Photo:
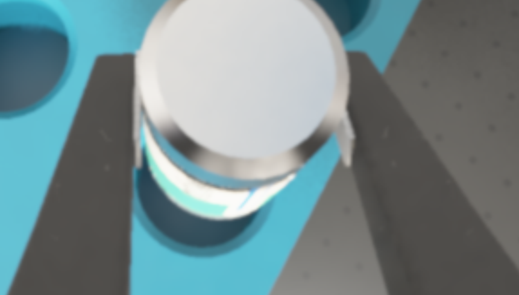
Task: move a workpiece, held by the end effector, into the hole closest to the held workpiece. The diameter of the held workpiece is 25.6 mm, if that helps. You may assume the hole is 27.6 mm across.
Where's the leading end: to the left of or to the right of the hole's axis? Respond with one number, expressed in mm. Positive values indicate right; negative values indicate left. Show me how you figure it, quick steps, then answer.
Leading end at (217, 143), hole at (201, 175)
Gap along the axis ≈ 25.8 mm
Pushed straight in, it lands at (209, 165)
Its miss has a component of 8.8 px right
Scale that way ≈ 4.79 px/mm
Offset = 8.8 / 4.79 = 1.8 mm
Answer: 1.8

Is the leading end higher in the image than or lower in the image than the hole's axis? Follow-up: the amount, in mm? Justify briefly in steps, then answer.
Leading end at (217, 143), hole at (201, 175)
Gap along the axis ≈ 25.8 mm
Pushed straight in, it lands at (209, 165)
Its miss has a component of 9.5 px toward the top of the picture
Scale that way ≈ 5.0 px/mm
Offset = 9.5 / 5.0 = 1.9 mm
Answer: Higher, 1.9 mm

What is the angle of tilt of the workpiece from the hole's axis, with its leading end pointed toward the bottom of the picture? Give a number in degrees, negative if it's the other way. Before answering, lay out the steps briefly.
Leading end at (217, 143)
50 mm back along its center line: (242, 73)
If it were straight, that would be at (242, 72)
The difference has a component of 0.9 px toward the bottom of the picture
At about 7.95 px/mm, that's 0.9 / 7.95 = 0.1 mm
Its back end leans asin(0.1 / 50) = 0° that way
Answer: 0
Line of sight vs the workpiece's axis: 10°
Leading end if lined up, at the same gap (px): (207, 154)
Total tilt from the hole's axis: 0°
